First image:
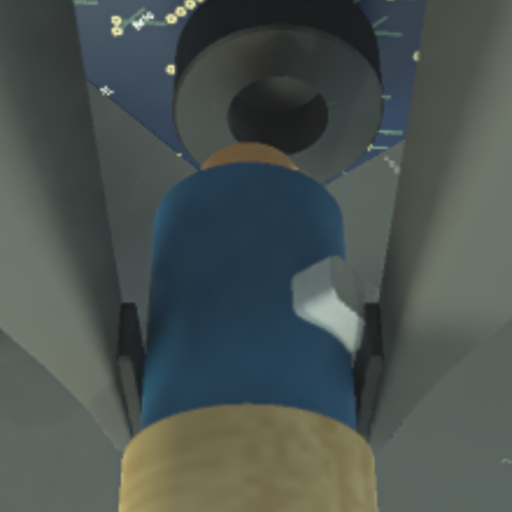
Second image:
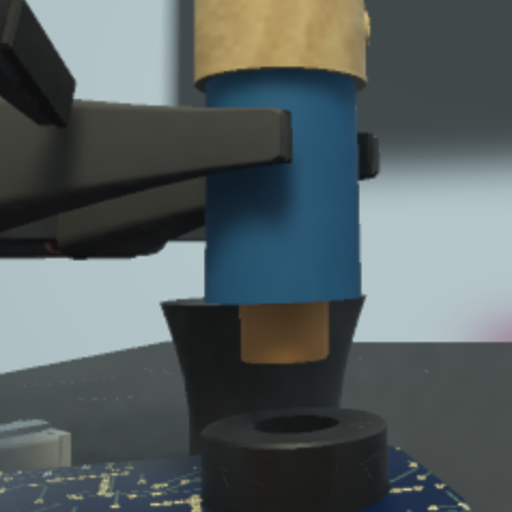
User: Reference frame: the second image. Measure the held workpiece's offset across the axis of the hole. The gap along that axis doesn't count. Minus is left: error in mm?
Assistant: -1 mm
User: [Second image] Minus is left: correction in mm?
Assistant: 1 mm
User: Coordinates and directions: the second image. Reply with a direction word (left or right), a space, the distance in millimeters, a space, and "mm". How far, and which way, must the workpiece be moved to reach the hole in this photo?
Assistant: right 1 mm
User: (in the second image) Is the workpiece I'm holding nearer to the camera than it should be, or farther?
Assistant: It's nearer than it should be.
